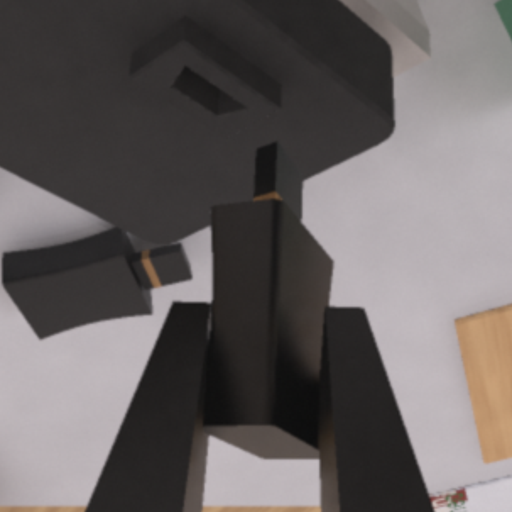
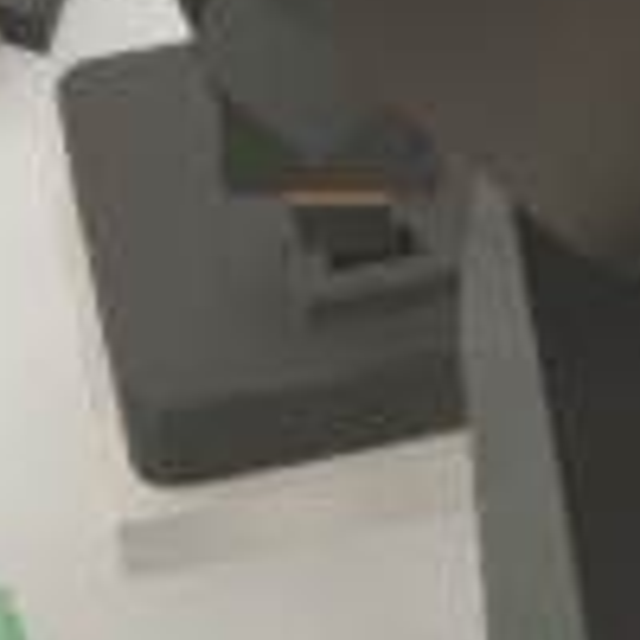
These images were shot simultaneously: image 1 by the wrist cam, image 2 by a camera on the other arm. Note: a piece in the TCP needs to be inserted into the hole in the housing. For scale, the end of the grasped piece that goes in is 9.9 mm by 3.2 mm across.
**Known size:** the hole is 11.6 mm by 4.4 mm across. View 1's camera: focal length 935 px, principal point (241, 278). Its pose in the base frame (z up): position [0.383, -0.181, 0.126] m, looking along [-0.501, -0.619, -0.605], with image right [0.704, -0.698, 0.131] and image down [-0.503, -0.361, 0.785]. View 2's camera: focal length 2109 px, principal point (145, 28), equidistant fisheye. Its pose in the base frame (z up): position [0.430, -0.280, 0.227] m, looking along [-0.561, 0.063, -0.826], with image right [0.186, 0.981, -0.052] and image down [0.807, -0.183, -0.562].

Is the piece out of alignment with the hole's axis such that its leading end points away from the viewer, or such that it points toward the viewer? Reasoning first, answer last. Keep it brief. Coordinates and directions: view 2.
If it were straight, the piece would be seen about 42° from end-on
It's seen about 47° from end-on
Its tail end leans 47 - 42 = 5° away from the viewer, so its leading end points toward the viewer
So: Toward

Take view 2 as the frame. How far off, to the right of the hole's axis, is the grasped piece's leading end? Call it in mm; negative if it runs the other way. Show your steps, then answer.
Leading end at (352, 242), hole at (374, 247)
Gap along the axis ≈ 12.5 mm
Pushed straight in, it lands at (355, 323)
Its miss has a component of 21.5 px to the left
Scale that way ≈ 9.59 px/mm
Offset = 21.5 / 9.59 = 2.2 mm
So: -2.2

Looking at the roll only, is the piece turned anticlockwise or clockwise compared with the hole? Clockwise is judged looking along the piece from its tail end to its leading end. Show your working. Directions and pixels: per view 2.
Across its leading end, its midline runs from (307, 241) to (396, 242)
Matched to the hole, that would run from (308, 254) to (396, 229)
So it's rolled about 23° clockwise
So: Clockwise

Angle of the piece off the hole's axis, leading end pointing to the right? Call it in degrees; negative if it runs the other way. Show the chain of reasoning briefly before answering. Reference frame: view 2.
Leading end at (352, 242)
10 mm back along its center line: (336, 166)
If it were straight, that would be at (349, 171)
The difference has a component of 12.7 px to the left
At about 10.51 px/mm, that's 12.7 / 10.51 = 1.2 mm
Its tail end leans asin(1.2 / 10) = 7° that way, so its leading end points to the right
So: 7

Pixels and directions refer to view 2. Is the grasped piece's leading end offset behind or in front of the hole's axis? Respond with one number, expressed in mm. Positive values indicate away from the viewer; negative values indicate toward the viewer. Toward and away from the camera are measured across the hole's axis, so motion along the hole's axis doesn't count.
-10.4

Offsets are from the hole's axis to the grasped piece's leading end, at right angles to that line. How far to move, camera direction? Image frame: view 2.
10.4 mm away from the camera.
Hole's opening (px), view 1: (205, 95)
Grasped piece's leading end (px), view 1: (278, 159)
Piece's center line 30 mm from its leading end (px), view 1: (269, 397)
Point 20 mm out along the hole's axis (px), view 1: (195, 223)
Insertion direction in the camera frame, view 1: [0.04, -0.88, 0.46]
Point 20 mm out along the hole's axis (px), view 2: (370, 112)
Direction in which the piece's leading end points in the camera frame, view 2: [0.21, 0.78, 0.59]
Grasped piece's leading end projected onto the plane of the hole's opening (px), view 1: (281, 80)

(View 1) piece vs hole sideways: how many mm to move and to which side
9.9 mm, left

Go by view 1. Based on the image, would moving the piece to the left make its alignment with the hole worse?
No
